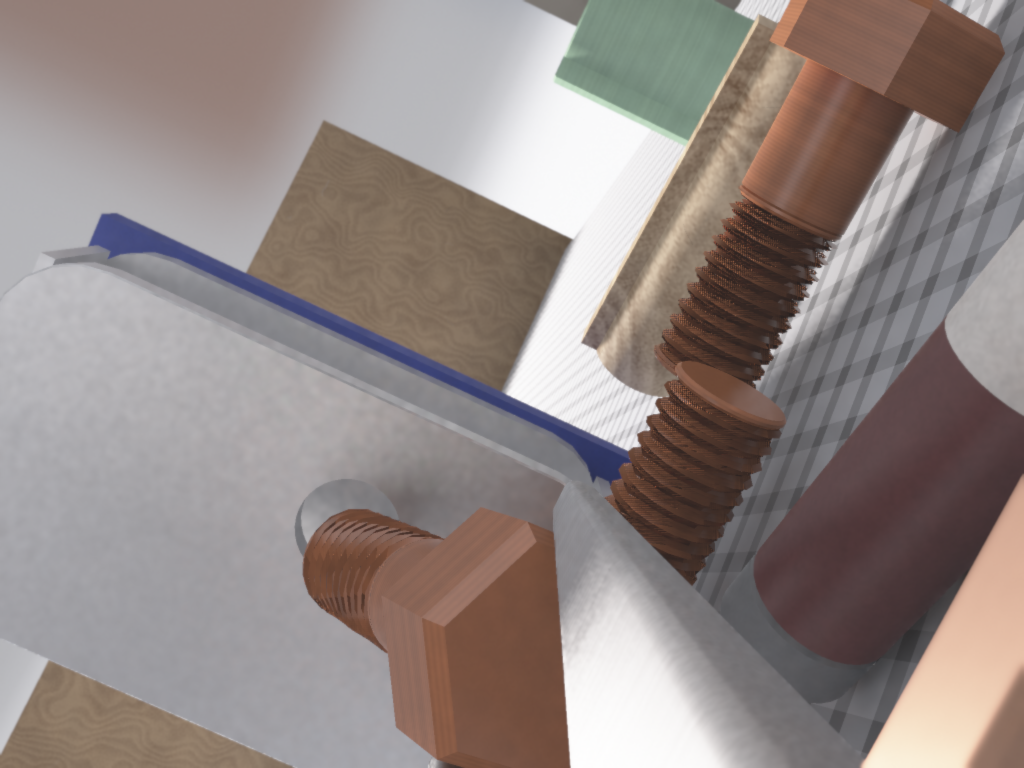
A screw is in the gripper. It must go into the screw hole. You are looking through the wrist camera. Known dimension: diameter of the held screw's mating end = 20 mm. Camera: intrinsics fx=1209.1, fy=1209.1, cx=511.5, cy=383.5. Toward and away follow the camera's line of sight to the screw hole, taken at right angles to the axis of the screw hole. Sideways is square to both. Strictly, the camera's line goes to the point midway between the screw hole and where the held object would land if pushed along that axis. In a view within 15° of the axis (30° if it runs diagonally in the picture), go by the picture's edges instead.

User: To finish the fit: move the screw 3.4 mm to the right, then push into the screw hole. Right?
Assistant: Not yet. That move goes the wrong way. Tilt the screw's tail end 22.3° to the left and 17.5° further from the camera, pivoting on its tip. Shift the screw 3.4 mm to the left. Then push it straight in.
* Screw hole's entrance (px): [347, 530]
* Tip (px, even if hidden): [353, 562]
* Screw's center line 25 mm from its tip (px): [406, 590]
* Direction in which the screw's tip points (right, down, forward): [-0.46, -0.05, 0.89]
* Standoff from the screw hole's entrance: 15.6 mm
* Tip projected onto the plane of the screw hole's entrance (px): [363, 538]
